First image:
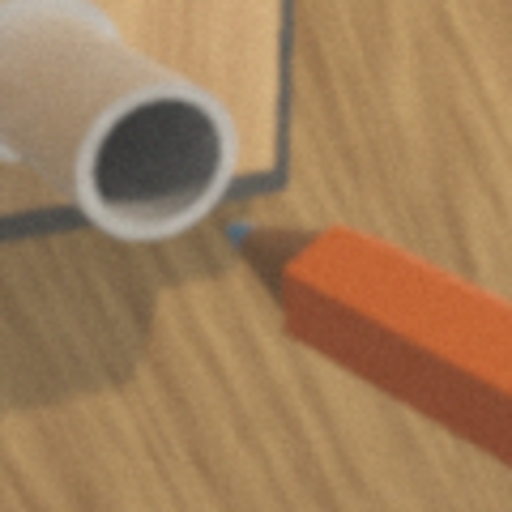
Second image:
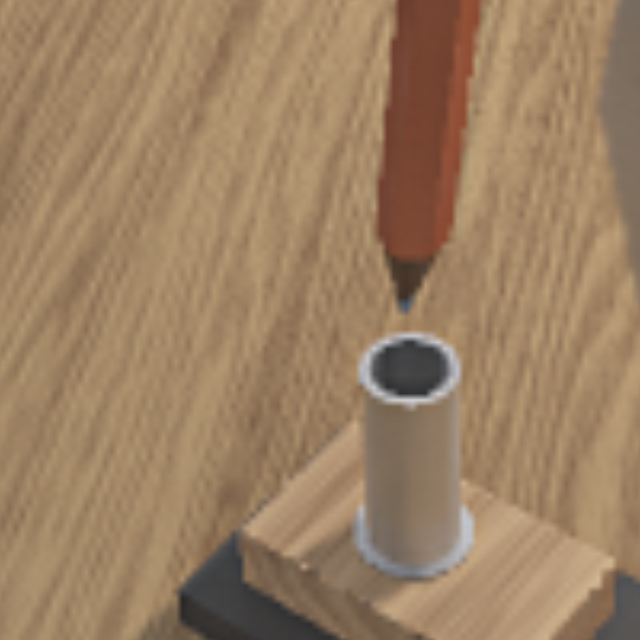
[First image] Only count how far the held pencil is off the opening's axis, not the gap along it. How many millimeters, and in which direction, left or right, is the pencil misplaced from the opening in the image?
0.9 mm, right
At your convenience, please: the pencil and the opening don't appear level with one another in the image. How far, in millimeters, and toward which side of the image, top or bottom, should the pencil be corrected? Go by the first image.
Toward the top, 2.7 mm
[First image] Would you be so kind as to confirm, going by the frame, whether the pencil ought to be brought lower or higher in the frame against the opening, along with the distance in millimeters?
Higher, 2.7 mm
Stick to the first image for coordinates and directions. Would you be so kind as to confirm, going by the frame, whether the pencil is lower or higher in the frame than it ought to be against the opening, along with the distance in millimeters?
Lower, 2.7 mm
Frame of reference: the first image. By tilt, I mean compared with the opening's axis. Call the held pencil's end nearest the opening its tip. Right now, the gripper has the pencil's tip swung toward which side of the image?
Left
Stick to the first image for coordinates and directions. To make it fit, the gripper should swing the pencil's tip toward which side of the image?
Right
